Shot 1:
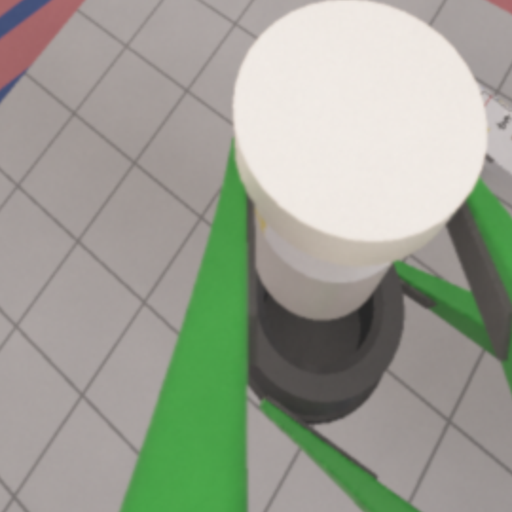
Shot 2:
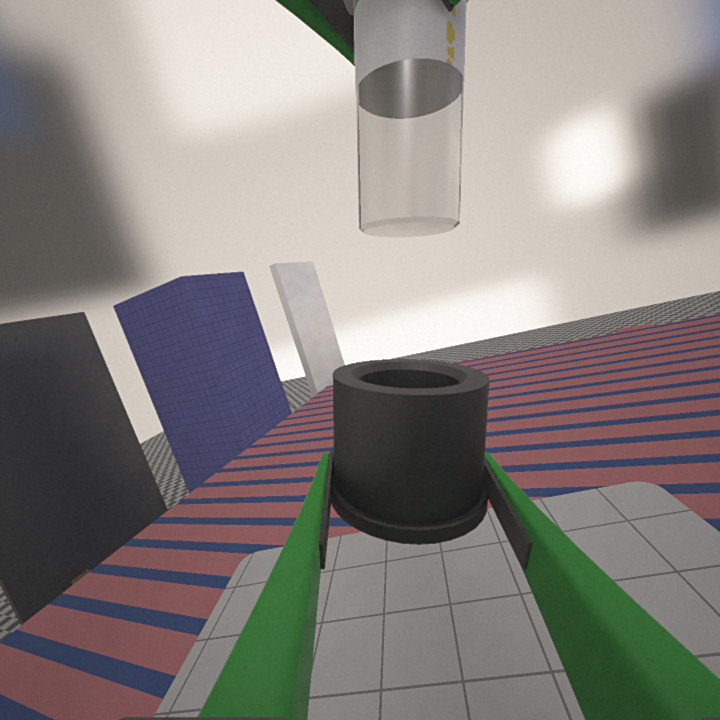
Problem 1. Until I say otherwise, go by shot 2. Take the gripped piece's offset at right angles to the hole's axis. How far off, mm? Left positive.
1.0 mm
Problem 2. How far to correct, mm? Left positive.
-1.0 mm
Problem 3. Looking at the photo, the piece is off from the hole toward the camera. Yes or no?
No
